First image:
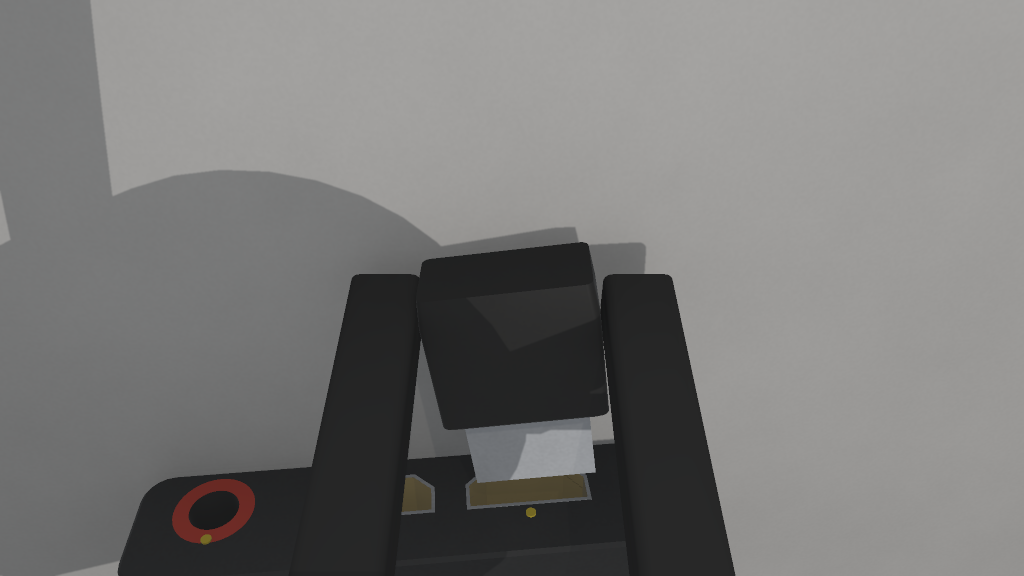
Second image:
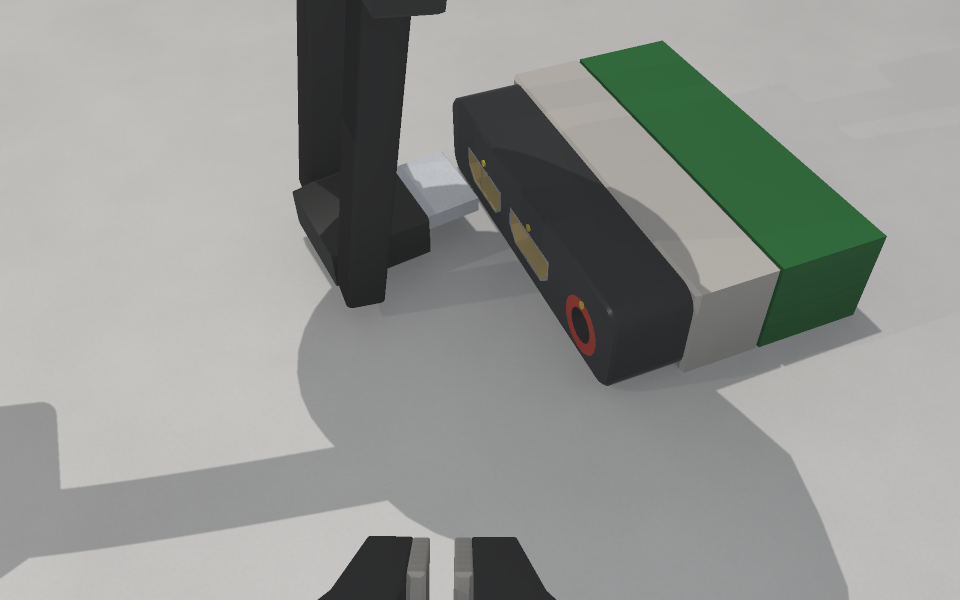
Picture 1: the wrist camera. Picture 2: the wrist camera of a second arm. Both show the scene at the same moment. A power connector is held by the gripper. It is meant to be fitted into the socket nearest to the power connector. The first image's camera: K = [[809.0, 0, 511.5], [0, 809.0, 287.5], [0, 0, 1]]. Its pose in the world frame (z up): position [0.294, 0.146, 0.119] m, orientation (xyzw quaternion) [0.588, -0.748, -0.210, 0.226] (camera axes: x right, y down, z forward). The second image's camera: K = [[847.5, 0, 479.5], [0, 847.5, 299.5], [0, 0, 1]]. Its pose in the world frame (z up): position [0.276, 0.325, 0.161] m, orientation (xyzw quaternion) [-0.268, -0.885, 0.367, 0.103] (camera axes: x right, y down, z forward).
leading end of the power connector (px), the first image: [535, 462]
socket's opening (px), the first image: [527, 484]
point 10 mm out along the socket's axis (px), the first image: [526, 449]
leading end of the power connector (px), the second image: [460, 183]
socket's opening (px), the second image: [484, 183]
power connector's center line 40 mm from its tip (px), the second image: [331, 231]
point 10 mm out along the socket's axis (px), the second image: [452, 191]
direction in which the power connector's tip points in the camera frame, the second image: [0.87, -0.37, 0.31]
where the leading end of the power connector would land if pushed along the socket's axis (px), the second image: [482, 178]
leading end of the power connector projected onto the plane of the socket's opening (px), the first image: [535, 486]
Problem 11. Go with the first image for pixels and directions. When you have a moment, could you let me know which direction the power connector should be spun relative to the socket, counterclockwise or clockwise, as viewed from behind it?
Counterclockwise
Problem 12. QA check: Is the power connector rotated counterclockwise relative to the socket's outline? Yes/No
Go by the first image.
No
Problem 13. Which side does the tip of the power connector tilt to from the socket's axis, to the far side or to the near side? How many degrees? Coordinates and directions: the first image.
near side, 1°
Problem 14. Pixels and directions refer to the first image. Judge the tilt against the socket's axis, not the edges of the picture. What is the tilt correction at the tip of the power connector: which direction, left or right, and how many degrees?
Left, 7°
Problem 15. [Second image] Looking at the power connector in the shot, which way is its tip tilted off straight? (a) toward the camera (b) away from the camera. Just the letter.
b
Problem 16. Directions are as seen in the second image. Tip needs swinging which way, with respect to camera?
Toward the camera.
